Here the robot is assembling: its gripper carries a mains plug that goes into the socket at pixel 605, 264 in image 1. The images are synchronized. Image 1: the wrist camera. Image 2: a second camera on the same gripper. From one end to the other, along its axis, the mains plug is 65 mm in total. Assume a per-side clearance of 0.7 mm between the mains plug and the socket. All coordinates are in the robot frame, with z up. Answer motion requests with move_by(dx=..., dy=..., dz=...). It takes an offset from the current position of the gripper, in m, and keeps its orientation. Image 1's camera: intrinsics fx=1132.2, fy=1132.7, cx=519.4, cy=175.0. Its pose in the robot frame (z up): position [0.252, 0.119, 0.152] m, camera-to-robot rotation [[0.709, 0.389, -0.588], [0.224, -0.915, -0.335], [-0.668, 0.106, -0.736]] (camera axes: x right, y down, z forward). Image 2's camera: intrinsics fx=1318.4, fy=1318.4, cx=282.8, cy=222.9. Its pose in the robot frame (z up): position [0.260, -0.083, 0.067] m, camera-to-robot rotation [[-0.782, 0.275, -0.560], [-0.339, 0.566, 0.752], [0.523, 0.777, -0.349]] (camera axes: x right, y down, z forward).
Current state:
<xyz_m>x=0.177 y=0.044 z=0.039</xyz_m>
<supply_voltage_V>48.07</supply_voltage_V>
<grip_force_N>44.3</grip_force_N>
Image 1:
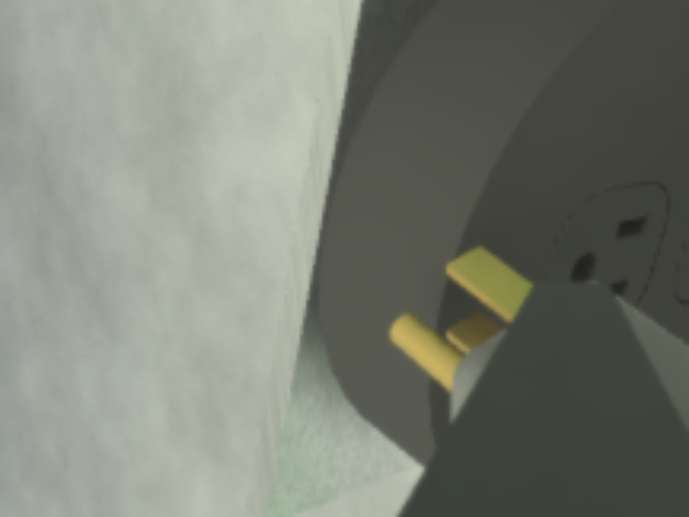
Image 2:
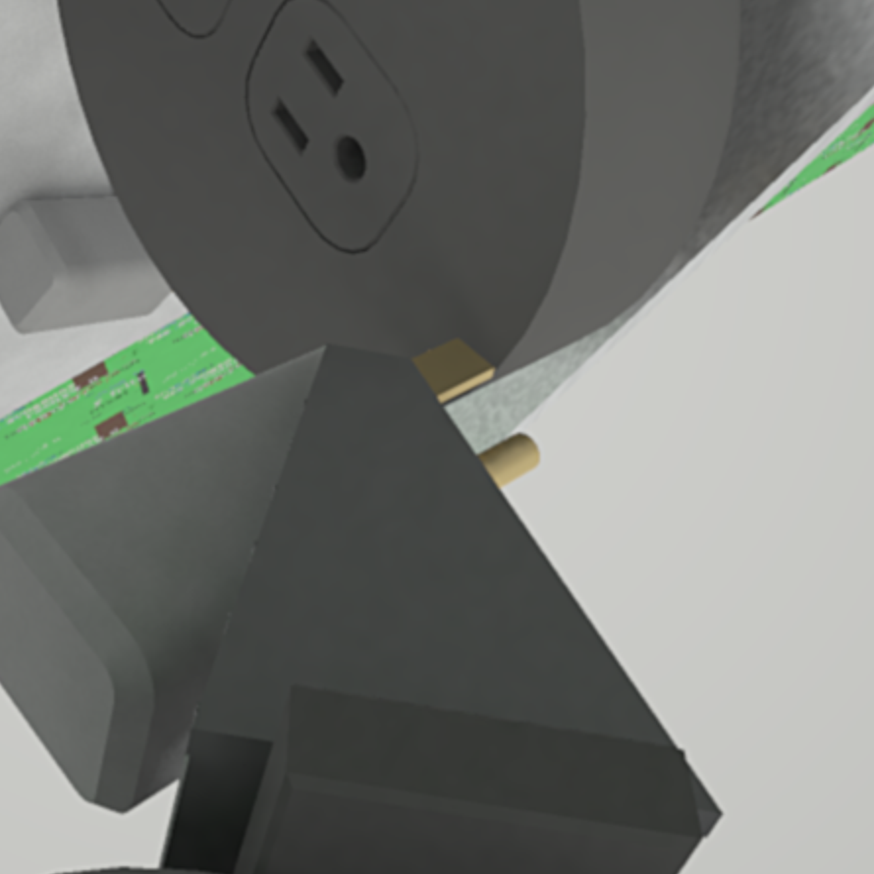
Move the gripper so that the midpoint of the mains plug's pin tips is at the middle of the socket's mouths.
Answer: move_by(dx=-0.003, dy=-0.003, dz=-0.045)
